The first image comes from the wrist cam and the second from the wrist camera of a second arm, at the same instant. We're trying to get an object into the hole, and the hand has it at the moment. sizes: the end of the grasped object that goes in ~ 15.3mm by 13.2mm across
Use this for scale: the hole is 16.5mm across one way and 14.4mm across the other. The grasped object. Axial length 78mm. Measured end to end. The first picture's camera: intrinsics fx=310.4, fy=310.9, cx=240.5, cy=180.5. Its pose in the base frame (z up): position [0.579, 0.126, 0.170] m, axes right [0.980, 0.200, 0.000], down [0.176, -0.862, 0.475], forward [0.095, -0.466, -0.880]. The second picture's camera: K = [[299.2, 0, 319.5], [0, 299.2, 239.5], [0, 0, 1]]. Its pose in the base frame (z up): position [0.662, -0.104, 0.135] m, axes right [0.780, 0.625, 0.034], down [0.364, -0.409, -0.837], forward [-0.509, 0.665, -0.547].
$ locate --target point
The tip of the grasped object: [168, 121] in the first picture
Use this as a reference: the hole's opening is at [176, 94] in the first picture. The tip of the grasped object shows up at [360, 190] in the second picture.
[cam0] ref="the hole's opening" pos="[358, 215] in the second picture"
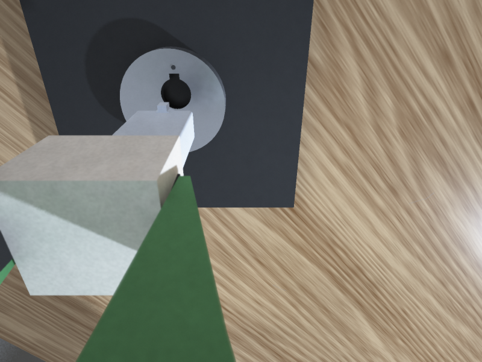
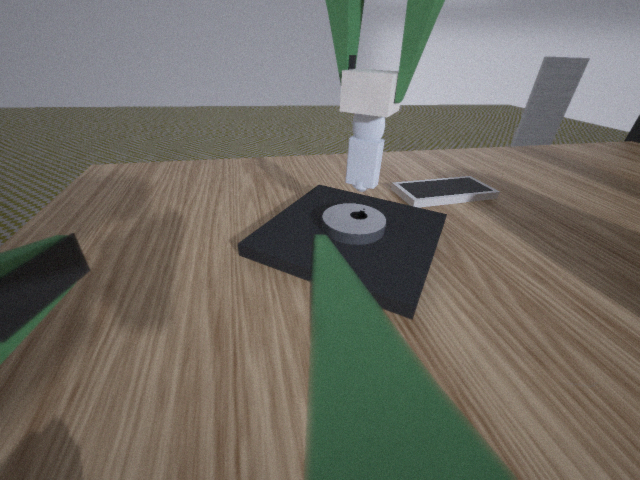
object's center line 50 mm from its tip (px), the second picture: [368, 120]
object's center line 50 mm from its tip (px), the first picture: [131, 176]
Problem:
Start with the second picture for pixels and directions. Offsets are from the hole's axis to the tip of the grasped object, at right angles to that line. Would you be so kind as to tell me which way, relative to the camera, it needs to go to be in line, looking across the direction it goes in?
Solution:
Away from the camera
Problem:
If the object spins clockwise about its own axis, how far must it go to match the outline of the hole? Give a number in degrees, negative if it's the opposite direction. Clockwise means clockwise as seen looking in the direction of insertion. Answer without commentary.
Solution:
0.0
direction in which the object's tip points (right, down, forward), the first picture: [0.00, -0.48, 0.88]
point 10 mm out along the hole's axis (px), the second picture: [360, 204]
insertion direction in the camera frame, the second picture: [-0.03, 0.84, 0.55]
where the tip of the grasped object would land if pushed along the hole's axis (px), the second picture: [357, 218]
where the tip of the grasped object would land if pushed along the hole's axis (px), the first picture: [179, 105]
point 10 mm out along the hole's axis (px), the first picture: [171, 99]
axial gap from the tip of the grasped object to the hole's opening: 25 mm
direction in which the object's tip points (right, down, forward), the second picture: [-0.03, 0.84, 0.55]
